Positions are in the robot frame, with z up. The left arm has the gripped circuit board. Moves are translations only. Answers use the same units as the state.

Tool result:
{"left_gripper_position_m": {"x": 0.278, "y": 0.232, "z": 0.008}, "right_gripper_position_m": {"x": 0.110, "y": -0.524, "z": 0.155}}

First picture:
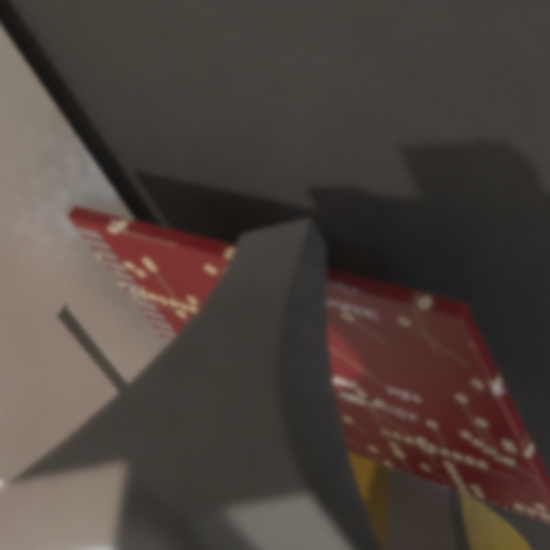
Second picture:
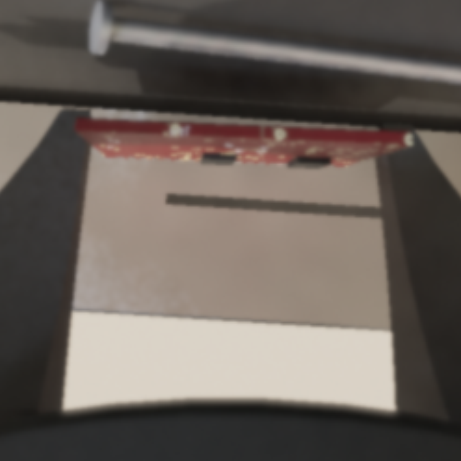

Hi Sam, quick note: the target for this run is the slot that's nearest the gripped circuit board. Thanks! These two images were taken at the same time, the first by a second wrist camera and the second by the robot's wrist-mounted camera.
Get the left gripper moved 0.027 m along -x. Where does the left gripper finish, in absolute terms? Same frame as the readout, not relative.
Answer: {"x": 0.251, "y": 0.232, "z": 0.008}
